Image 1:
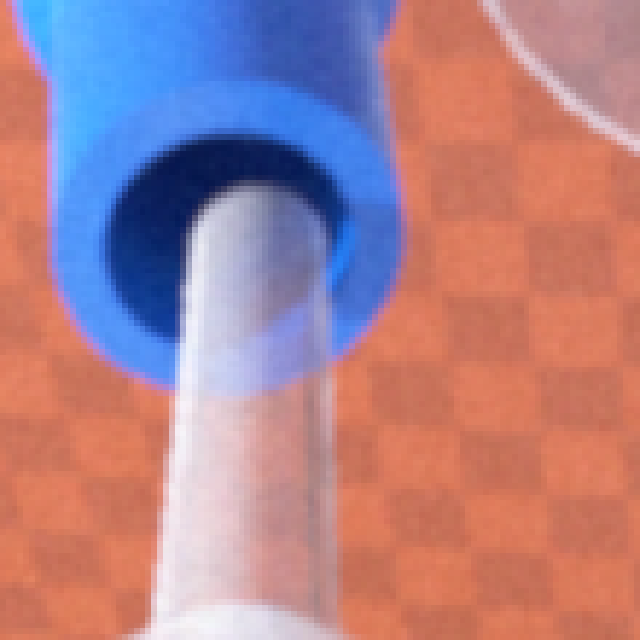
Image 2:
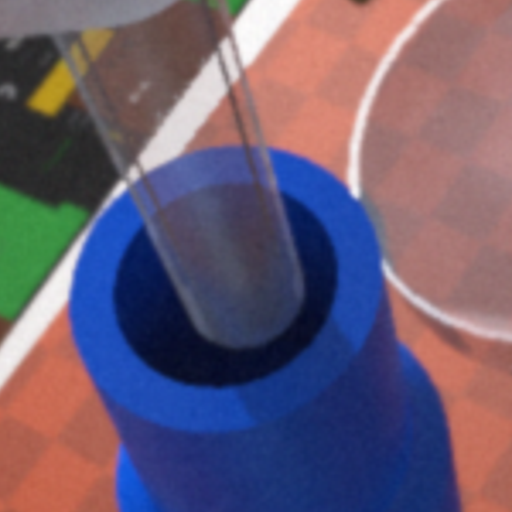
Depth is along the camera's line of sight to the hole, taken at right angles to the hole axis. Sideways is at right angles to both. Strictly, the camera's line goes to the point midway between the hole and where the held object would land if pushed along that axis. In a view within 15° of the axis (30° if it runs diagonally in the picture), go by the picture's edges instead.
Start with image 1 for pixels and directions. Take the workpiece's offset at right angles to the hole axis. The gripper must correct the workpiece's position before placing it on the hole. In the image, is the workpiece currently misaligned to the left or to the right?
To the right

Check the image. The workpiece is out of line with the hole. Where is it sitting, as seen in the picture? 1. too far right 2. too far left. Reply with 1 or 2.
1

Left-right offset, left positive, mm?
-2 mm

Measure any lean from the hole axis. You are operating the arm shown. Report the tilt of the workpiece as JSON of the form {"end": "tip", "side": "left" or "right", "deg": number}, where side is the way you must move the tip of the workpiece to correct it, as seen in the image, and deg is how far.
{"end": "tip", "side": "left", "deg": 3.8}

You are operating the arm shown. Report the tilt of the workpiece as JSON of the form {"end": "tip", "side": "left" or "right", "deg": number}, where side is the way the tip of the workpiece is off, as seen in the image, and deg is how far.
{"end": "tip", "side": "right", "deg": 3.8}
